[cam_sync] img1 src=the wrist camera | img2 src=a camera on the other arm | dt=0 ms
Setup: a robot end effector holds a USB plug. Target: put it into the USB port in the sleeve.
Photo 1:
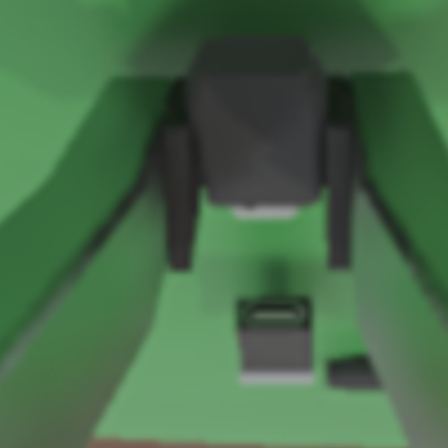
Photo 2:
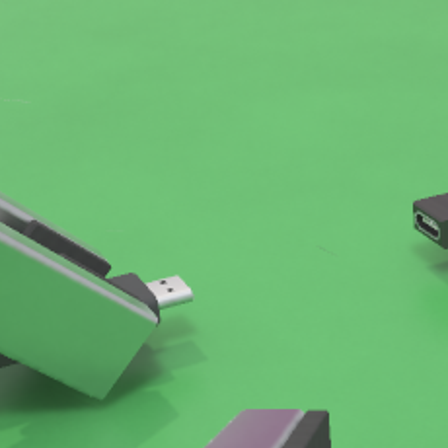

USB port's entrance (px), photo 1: (273, 313)
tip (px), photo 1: (265, 207)
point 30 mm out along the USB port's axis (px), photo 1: (269, 254)
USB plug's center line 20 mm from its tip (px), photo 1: (260, 143)
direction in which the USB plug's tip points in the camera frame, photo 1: [0.12, 0.54, 0.83]
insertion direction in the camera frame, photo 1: [0.12, 0.54, 0.83]
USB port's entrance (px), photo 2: (427, 225)
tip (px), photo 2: (185, 288)
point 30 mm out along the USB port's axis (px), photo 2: (282, 262)
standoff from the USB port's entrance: 48.3 mm
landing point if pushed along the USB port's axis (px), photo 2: (427, 225)
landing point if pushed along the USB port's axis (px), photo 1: (273, 313)
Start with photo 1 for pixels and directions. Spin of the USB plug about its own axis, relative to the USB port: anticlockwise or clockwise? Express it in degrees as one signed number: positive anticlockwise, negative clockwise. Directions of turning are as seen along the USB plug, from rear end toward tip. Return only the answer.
0.0
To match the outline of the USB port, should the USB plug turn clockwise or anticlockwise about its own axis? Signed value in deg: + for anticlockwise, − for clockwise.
0.0
